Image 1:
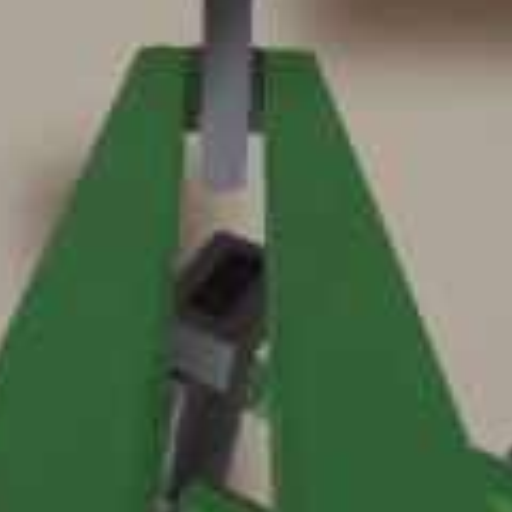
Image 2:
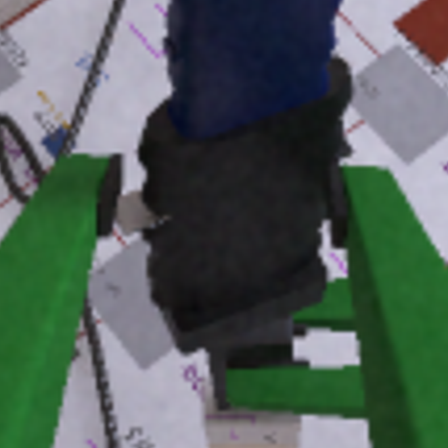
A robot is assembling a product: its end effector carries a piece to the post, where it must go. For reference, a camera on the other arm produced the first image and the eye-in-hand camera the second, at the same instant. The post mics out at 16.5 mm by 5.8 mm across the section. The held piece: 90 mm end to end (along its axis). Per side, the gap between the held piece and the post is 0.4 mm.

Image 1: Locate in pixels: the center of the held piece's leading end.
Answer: (227,283)
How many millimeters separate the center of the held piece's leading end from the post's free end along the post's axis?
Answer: 23.9 mm
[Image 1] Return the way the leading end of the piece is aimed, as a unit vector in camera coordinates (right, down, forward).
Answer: [0.14, -0.90, -0.41]
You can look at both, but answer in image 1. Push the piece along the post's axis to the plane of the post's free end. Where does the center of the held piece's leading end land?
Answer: (232,151)
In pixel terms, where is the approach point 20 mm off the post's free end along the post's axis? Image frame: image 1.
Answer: (220,270)
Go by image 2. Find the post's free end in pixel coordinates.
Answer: (249,328)
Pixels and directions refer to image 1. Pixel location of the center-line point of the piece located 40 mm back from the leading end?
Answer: (193,460)
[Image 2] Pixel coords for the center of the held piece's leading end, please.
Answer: (235,292)
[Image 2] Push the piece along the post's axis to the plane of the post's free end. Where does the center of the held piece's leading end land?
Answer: (239,334)
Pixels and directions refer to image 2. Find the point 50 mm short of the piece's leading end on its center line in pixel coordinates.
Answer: (248,111)
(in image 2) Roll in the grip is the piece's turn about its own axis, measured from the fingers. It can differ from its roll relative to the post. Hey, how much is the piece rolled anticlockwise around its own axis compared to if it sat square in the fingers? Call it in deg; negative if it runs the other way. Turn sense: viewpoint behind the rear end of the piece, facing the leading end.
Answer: 26
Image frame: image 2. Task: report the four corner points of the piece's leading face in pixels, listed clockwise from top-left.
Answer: (146,282), (286,229), (325,301), (181,358)
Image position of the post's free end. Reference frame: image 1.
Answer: (223,159)
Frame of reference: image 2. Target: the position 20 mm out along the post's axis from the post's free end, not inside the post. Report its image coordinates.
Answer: (247,293)
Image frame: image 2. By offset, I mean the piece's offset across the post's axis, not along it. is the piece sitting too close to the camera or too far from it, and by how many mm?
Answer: too close to the camera, 1.1 mm
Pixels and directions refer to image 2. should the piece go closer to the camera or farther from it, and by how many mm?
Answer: farther from the camera, 1.1 mm
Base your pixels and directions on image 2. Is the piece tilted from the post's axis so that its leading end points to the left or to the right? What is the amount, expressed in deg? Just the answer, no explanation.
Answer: left, 4°
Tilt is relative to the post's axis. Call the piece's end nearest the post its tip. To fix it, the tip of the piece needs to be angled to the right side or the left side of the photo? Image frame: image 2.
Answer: It needs to be angled to the right side.
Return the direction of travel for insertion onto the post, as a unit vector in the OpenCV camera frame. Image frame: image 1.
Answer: [0.02, -0.89, -0.46]
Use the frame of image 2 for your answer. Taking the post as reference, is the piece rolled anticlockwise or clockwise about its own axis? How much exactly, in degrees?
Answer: anticlockwise, 24°
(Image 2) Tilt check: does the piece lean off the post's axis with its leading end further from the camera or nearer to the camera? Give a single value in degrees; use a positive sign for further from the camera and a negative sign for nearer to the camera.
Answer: -7
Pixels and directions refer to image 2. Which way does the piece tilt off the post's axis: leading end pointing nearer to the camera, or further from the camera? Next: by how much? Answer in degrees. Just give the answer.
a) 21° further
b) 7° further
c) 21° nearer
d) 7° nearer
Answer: d
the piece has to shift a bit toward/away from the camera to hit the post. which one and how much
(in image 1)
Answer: toward, 1.9 mm
